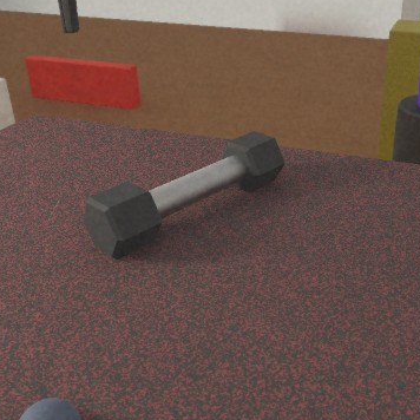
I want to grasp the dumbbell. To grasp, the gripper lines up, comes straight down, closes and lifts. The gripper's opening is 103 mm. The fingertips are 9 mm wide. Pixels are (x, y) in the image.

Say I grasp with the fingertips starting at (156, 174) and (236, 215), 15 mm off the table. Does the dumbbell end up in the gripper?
Yes.
